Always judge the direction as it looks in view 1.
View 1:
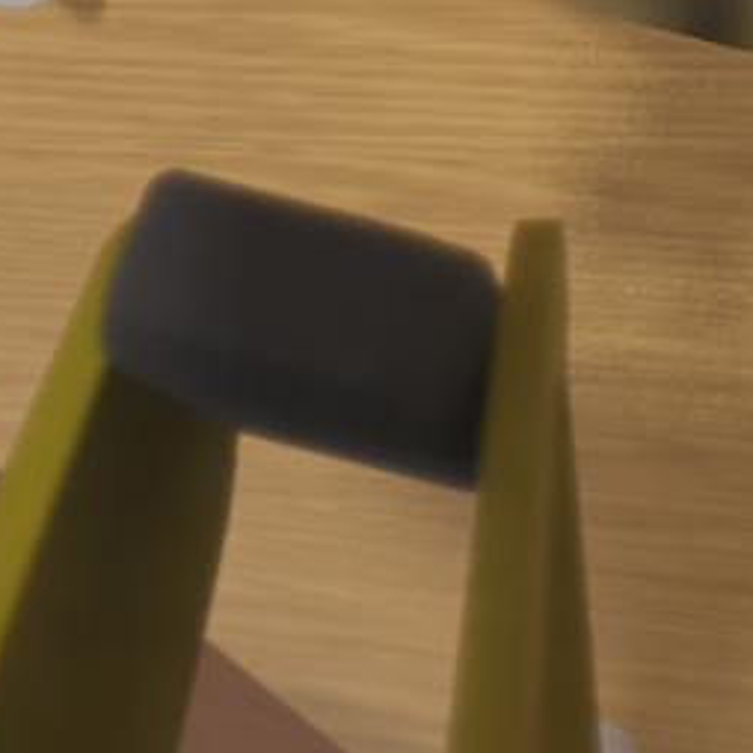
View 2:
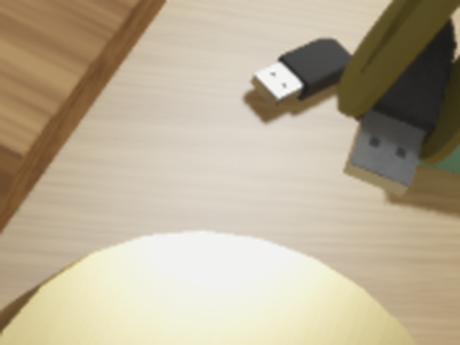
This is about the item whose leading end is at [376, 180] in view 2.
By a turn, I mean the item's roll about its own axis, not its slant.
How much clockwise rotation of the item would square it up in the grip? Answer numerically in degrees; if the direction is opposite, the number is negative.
-14.5
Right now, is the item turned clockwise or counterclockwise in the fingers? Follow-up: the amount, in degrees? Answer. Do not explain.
Clockwise, 14.5°
